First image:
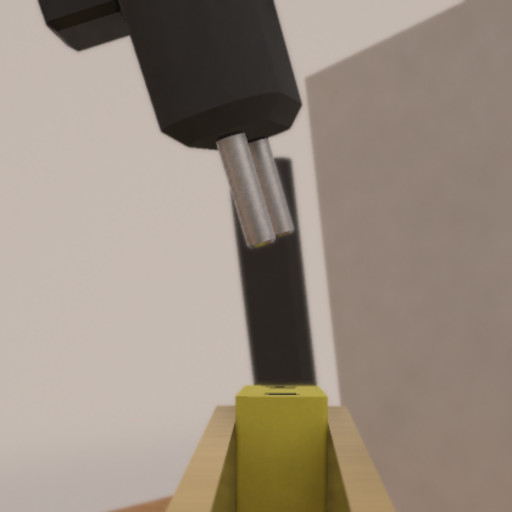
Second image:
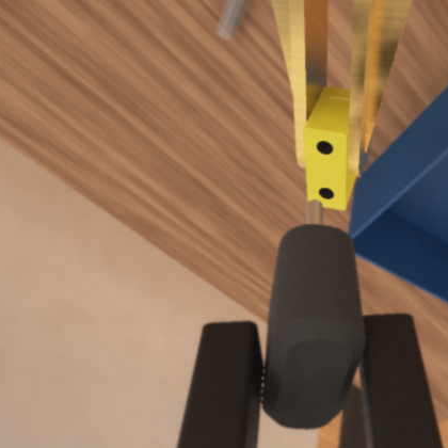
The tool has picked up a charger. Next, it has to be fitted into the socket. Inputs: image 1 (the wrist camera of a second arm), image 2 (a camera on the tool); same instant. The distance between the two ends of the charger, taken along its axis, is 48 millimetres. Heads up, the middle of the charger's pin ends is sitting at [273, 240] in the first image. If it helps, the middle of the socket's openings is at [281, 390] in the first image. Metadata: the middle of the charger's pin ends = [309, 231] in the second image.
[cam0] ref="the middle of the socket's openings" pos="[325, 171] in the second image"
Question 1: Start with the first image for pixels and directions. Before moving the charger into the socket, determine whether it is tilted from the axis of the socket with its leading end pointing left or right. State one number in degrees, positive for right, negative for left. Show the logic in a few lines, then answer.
Leading end at [273, 240]
30 mm back along its center line: [214, 40]
If it were straight, that would be at [274, 40]
The difference has a component of 58.7 px left
At about 6.64 px/mm, that's 58.7 / 6.64 = 8.8 mm
Its back end leans asin(8.8 / 30) = 17° that way, so its leading end points right
Answer: 17
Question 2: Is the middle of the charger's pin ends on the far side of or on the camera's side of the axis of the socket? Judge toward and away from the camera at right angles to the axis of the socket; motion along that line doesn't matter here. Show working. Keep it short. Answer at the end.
The first image: leading end at [273, 240], socket at [281, 390]
The second image: leading end at [309, 231], socket at [325, 171]
Let g be the gap along the axis, d the offset away from the first image's camera, and s the offset to the right in the first image
s ≈ -1.4 mm
In the first image it looks 23.6 mm out along the axis: 1.0 g + 0.05 d = 23.6
In the second image it looks 17.4 mm out along the axis: 0.69 g + 0.69 d + 0.22 s = 17.4
Solving: g = 23.5 mm, d = 2.2 mm
Answer: Far side
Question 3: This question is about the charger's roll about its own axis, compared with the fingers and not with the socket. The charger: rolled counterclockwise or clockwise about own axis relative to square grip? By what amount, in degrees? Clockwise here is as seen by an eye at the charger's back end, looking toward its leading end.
Clockwise, 12°
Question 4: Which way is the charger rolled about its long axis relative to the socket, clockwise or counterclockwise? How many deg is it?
Clockwise, 11°
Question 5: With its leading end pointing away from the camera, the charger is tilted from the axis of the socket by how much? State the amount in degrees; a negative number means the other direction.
9
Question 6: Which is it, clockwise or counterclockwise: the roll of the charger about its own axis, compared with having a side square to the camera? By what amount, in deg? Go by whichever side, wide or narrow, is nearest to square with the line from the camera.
Clockwise, 10°
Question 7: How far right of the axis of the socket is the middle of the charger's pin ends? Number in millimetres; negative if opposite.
-1.4
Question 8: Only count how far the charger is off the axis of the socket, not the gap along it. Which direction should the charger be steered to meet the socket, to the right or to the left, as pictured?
It should be steered to the right.
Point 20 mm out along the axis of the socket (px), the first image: [282, 261]
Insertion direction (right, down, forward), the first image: [-0.01, 0.99, 0.11]
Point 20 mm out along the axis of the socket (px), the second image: [307, 217]
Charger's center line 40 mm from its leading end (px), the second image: [310, 352]
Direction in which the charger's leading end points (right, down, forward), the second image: [-0.04, -0.57, 0.82]
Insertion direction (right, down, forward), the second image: [0.25, -0.67, 0.70]
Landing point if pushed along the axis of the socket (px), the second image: [330, 177]
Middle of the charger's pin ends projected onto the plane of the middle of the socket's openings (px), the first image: [272, 389]
